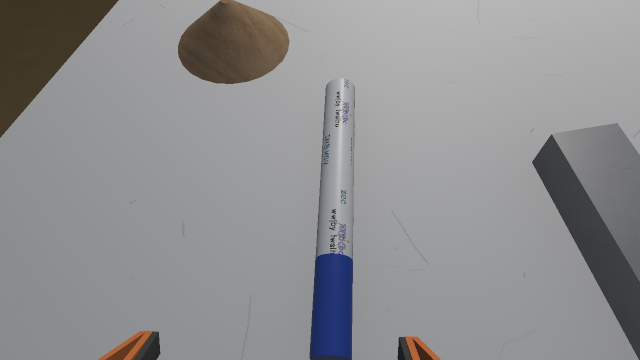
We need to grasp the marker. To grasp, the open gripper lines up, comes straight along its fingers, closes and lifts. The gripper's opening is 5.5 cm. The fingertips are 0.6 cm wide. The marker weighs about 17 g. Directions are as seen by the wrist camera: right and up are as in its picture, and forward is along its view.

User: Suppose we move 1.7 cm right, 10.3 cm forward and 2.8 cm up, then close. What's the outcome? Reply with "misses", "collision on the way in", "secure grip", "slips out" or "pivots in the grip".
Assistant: secure grip
